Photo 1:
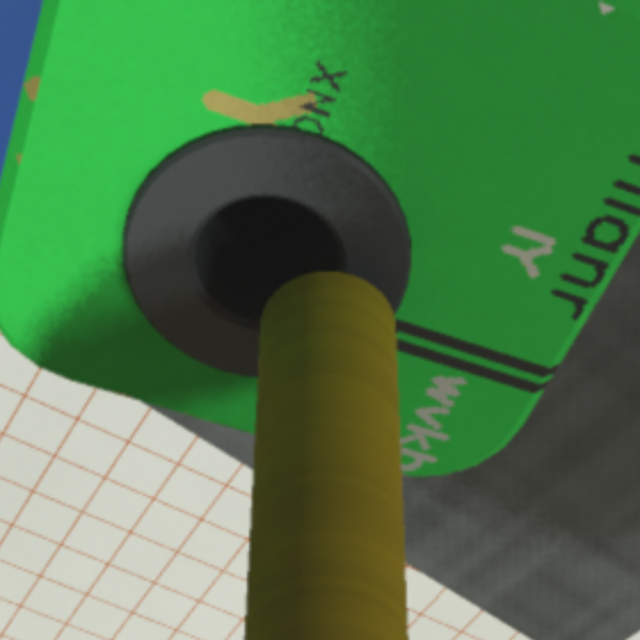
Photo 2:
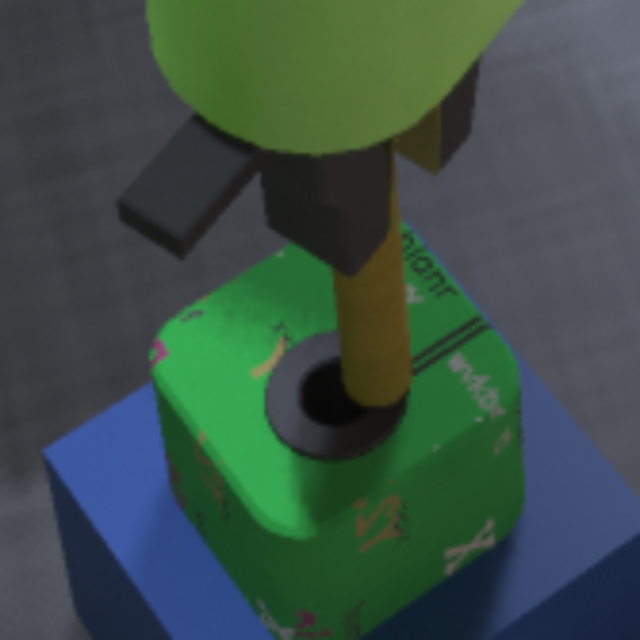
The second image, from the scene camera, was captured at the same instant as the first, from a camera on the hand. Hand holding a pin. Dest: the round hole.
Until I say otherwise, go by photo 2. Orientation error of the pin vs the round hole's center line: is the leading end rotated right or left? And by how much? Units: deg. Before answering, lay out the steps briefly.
Leading end at (377, 376)
20 mm back along its center line: (371, 305)
If it were straight, that would be at (371, 305)
The difference has a component of 0.0 px right
At about 6.18 px/mm, that's 0.0 / 6.18 = 0.0 mm
Its rear end leans asin(0.0 / 20) = 0° that way
=> 0 degrees
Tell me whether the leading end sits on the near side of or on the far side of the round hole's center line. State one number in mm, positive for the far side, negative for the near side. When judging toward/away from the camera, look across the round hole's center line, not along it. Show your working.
Photo 2: leading end at (377, 376), round hole at (336, 391)
Photo 1: leading end at (328, 329), round hole at (267, 265)
Let g be the gap along the axis, d the offset away from photo 2's camera, and s the offset to the right in photo 2
s ≈ 7.1 mm
In photo 2 it looks 1.5 mm out along the axis: 0.54 g + 0.84 d - 0.01 s = 1.5
In photo 1 it looks 4.9 mm out along the axis: 0.56 g - 0.59 d + 0.58 s = 4.9
Solving: g = 2.0 mm, d = 0.6 mm
=> 0.6
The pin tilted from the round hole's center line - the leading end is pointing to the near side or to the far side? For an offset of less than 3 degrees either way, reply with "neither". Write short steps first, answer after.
If it were straight, the pin would be seen about 33° from end-on
It's seen about 33° from end-on
Its rear end leans 33 - 33 = 0°
=> neither
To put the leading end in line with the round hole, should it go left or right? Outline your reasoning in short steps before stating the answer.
Leading end at (377, 376), round hole at (336, 391)
Gap along the axis ≈ 2.0 mm
Pushed straight in, it lands at (378, 382)
Its miss has a component of 43.1 px right
Scale that way ≈ 6.05 px/mm
Offset = 43.1 / 6.05 = 7.1 mm
=> Left
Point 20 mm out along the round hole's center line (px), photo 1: (259, 419)
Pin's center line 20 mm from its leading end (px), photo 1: (327, 487)
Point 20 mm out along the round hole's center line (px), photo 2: (328, 322)
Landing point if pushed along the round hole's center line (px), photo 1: (328, 315)
